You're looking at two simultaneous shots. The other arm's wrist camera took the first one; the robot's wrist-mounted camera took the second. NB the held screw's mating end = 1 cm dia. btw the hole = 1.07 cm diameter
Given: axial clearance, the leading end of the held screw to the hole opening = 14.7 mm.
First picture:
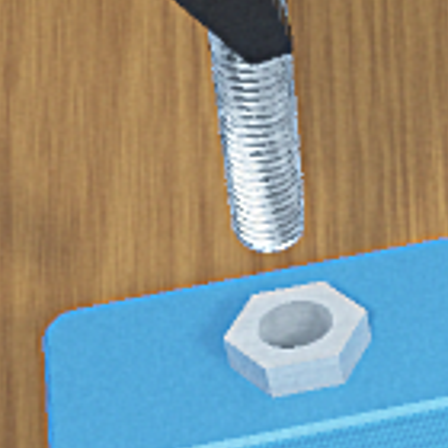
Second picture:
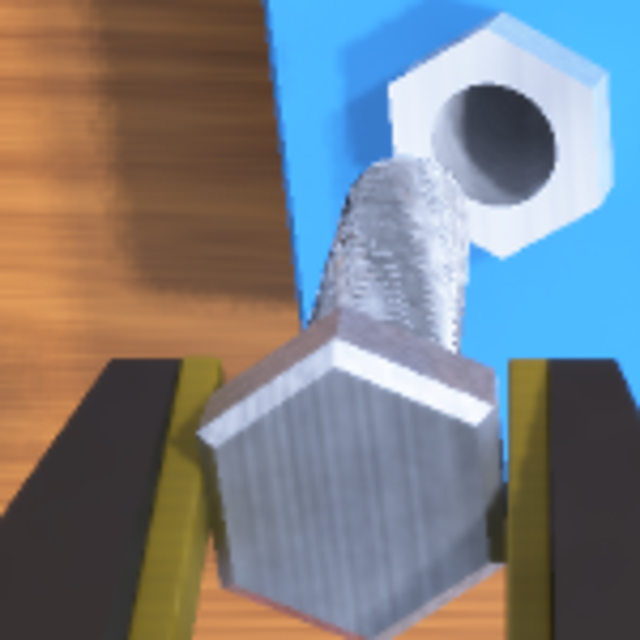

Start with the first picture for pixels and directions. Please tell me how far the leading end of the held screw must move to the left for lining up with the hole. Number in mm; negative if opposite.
-0.5

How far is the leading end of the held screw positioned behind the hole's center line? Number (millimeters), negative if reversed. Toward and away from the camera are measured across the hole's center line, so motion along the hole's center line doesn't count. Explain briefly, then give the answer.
The first picture: leading end at [268, 225], hole at [294, 324]
The second picture: leading end at [406, 215], hole at [493, 146]
Let g be the gap along the axis, d the offset away from the first picture's camera, and s the offset to the right in the first picture
s ≈ -0.5 mm
In the first picture it looks 13.5 mm out along the axis: 0.81 g + 0.59 d = 13.5
In the second picture it looks -1.7 mm across the axis (right is positive): -0.74 d - 0.67 s = -1.7
Solving: g = 14.7 mm, d = 2.8 mm
Answer: 2.8

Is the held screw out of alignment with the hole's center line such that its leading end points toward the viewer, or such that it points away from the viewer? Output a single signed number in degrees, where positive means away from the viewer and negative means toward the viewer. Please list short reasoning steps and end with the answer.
Leading end at [268, 225]
20 mm back along its center line: [257, 119]
If it were straight, that would be at [239, 94]
The difference has a component of 22.5 px toward the viewer
At about 4.16 px/mm, that's 22.5 / 4.16 = 5.4 mm
Its rear end leans asin(5.4 / 20) = 16° that way, so its leading end points away from the viewer
Answer: 16

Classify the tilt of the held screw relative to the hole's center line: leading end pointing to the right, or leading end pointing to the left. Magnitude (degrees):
left, 4°
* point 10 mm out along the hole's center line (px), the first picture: [281, 264]
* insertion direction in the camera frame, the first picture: [0.10, 0.68, 0.73]
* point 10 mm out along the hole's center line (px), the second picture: [458, 188]
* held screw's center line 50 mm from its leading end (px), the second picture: [359, 472]
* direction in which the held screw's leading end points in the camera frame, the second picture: [-0.01, -0.32, 0.95]
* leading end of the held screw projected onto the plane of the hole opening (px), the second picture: [461, 151]
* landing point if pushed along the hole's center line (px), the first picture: [288, 313]
